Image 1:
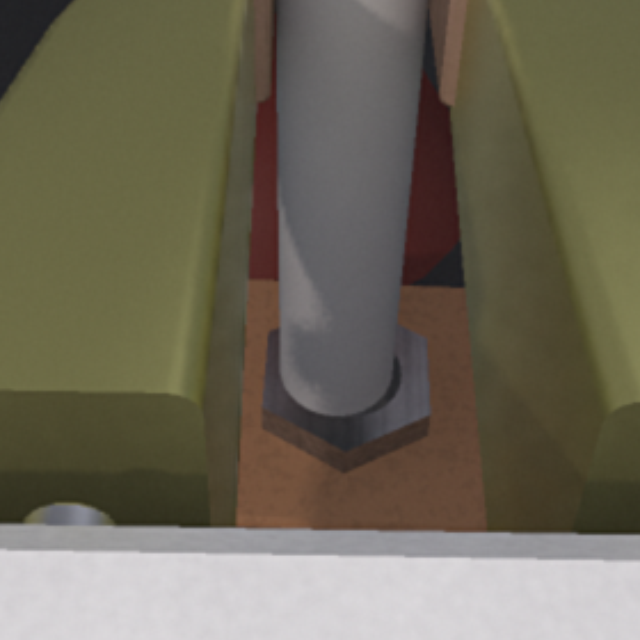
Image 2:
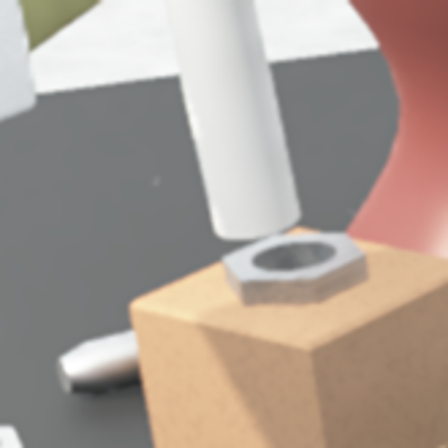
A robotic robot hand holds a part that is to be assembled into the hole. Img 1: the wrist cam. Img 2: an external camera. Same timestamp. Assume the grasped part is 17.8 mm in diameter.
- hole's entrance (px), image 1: (346, 371)
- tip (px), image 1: (336, 366)
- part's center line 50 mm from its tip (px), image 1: (345, 143)
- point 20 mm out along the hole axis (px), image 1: (351, 290)
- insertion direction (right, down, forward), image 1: [-0.01, 0.78, 0.63]
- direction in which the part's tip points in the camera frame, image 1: [-0.01, 0.73, 0.68]
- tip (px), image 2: (258, 221)
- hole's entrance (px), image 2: (293, 256)
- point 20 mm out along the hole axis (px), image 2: (280, 165)
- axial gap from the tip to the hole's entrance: 9.5 mm
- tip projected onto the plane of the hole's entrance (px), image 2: (264, 265)
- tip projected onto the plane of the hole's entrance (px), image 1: (334, 404)

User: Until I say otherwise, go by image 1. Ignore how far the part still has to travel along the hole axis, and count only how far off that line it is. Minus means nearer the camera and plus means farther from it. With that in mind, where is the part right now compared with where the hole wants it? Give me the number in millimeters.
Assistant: -6.8 mm

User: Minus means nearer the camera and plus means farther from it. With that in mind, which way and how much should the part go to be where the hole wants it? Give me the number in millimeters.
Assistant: +6.8 mm

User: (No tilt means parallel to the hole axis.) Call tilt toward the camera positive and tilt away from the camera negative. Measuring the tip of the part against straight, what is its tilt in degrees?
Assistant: -4°

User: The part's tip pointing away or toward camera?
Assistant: away

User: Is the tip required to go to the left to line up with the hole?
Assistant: no

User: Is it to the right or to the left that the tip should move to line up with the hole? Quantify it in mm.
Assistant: right, 1.8 mm
